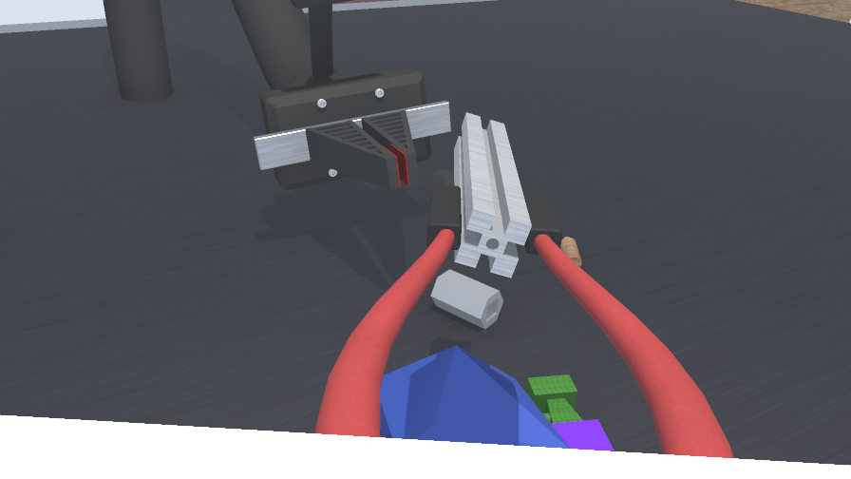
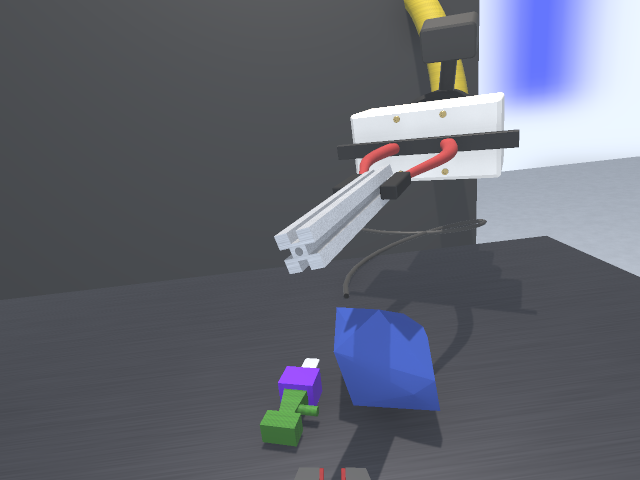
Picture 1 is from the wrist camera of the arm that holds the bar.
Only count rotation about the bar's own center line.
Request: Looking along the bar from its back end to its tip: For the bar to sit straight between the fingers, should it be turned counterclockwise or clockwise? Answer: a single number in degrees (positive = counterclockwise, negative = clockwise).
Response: 14
